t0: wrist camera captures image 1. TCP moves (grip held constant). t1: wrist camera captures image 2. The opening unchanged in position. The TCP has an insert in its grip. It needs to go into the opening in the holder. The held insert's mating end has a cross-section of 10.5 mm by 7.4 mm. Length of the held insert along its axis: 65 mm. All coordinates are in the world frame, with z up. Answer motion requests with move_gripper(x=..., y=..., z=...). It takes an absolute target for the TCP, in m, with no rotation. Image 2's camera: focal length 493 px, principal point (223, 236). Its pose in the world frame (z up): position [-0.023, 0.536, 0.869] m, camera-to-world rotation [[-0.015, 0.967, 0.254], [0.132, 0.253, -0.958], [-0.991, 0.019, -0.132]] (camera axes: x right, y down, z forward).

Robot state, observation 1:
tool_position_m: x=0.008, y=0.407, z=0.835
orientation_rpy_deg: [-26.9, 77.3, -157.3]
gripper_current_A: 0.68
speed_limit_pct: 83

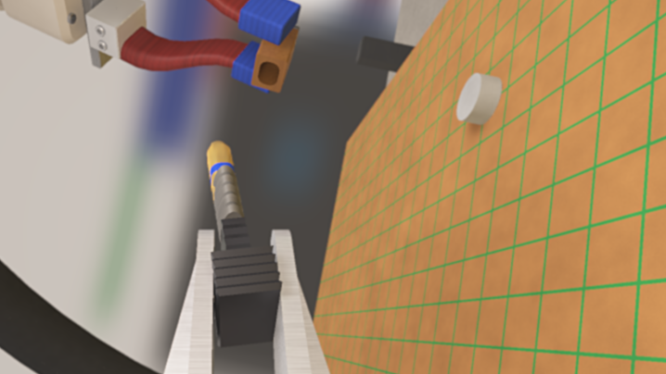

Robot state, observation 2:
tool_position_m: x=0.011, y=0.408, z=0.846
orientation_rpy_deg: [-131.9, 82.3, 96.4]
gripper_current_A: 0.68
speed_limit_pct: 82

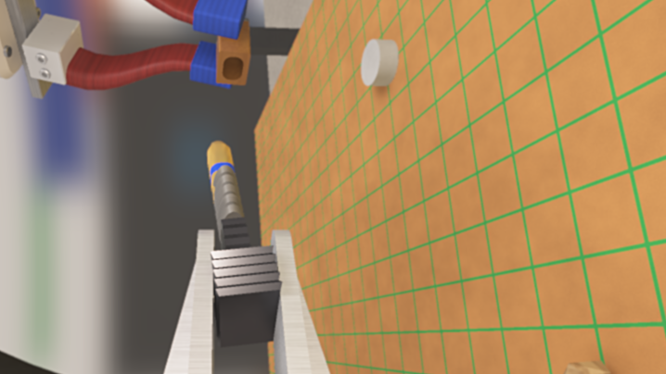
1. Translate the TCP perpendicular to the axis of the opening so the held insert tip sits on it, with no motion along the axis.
move_gripper(x=0.016, y=0.404, z=0.840)

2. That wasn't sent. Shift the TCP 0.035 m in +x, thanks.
move_gripper(x=0.046, y=0.408, z=0.846)

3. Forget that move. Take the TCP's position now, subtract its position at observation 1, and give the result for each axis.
x=0.003, y=0.001, z=0.011
